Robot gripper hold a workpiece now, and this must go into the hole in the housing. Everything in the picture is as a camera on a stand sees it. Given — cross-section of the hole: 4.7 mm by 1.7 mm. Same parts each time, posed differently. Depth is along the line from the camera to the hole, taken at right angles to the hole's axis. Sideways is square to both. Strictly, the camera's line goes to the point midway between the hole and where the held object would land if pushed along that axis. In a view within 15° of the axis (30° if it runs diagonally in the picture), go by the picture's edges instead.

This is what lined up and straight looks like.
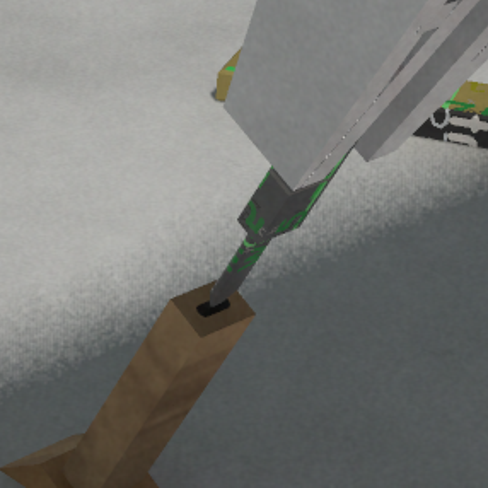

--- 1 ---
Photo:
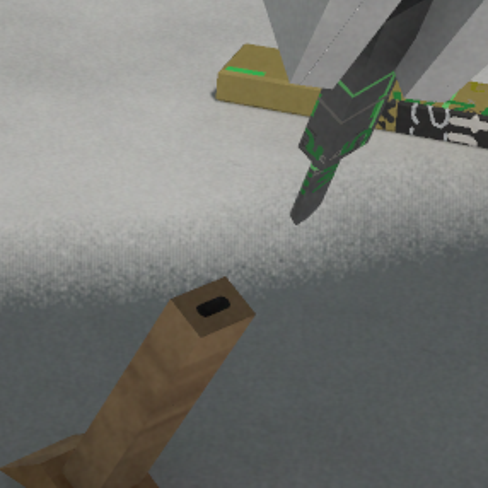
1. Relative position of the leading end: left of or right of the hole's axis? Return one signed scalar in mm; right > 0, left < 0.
2.6
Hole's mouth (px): [213, 306]
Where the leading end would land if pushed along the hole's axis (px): [234, 317]
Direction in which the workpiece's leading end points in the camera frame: [-0.13, 0.59, 0.80]
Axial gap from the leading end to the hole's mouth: 17.3 mm

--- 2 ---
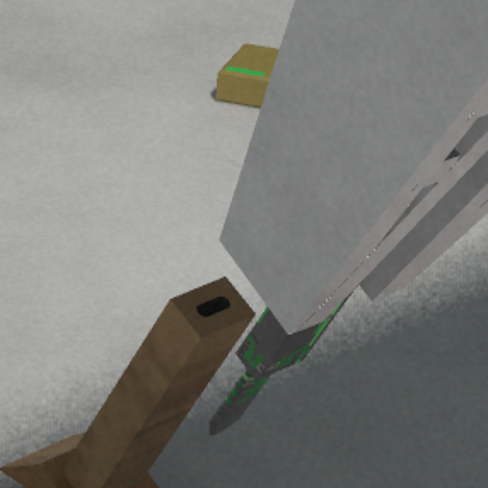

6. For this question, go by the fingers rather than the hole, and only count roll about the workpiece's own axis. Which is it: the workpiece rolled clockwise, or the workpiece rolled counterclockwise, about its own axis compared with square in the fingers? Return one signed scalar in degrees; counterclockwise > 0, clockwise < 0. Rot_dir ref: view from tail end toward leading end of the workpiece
0

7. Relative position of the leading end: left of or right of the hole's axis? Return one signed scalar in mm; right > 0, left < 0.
7.7
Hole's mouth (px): [213, 306]
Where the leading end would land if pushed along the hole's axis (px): [215, 433]
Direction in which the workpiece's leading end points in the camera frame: [-0.32, 0.65, 0.69]
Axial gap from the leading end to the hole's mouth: 0.2 mm

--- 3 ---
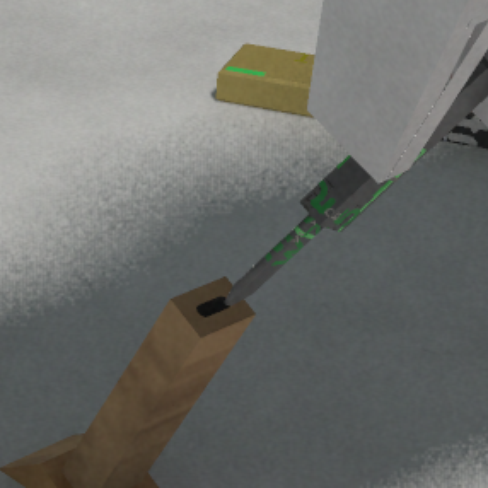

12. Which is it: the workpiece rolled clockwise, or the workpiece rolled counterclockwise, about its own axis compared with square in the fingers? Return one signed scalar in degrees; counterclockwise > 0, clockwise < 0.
-2

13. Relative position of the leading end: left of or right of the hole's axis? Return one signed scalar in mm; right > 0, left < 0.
1.1
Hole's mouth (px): [213, 306]
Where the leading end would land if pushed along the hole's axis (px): [220, 314]
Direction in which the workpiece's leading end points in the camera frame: [-0.68, 0.69, 0.25]
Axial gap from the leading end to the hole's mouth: 2.1 mm

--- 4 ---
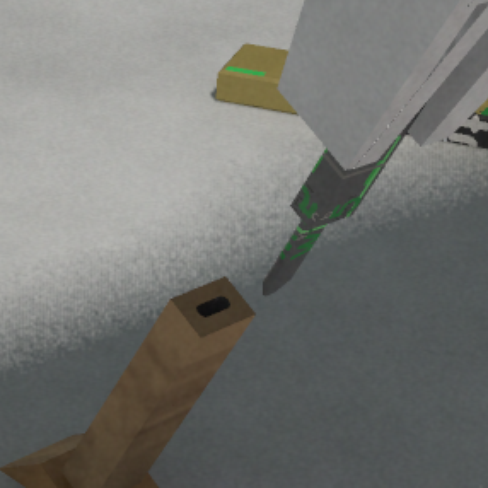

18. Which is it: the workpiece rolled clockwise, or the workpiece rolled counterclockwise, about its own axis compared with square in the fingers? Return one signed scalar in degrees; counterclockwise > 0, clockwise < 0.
0

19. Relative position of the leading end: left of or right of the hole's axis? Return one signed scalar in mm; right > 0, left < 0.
4.2
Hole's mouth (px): [213, 306]
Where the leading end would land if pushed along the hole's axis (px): [256, 310]
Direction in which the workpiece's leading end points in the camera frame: [-0.33, 0.68, 0.65]
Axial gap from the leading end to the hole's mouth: 3.3 mm

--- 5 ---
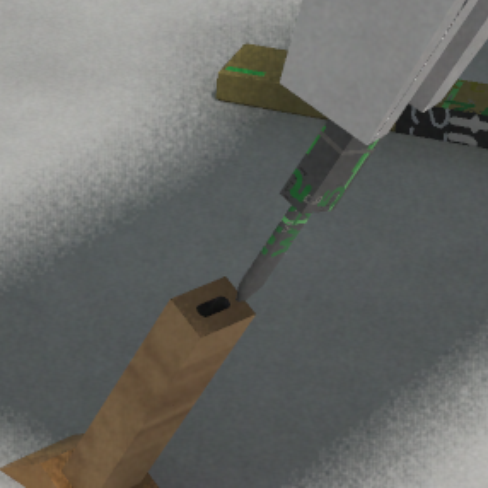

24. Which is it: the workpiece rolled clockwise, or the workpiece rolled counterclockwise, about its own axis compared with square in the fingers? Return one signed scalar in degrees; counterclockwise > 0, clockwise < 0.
-10

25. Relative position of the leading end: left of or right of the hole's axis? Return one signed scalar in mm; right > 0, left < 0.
2.1
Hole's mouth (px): [213, 306]
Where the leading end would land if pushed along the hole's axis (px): [239, 302]
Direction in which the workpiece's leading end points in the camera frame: [-0.47, 0.79, 0.39]
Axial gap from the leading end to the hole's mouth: 0.4 mm

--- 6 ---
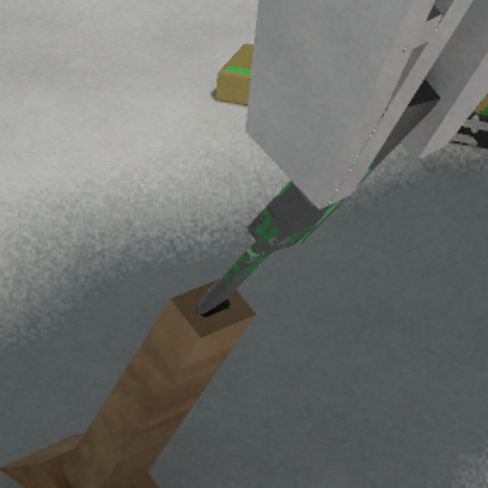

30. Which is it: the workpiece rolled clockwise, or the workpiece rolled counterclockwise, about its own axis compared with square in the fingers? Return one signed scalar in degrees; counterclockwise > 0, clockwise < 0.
-1

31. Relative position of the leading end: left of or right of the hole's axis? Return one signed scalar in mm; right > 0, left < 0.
-0.8
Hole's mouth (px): [213, 306]
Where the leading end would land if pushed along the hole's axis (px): [194, 322]
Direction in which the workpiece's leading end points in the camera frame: [-0.50, 0.63, 0.59]
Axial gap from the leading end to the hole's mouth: 2.0 mm

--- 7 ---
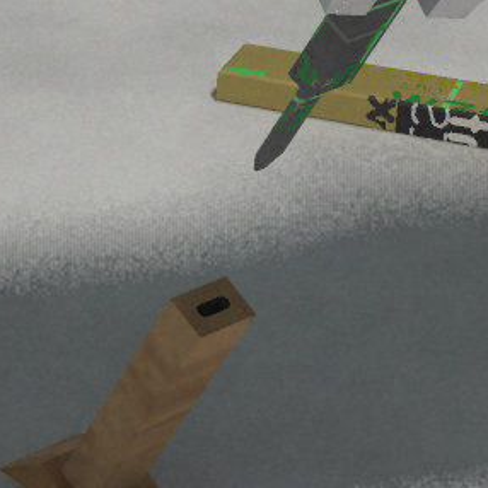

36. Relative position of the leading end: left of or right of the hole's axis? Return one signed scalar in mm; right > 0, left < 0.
-3.9
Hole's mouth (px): [213, 306]
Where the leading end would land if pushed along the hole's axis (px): [191, 274]
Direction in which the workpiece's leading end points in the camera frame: [-0.36, 0.67, 0.65]
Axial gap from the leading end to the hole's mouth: 18.7 mm
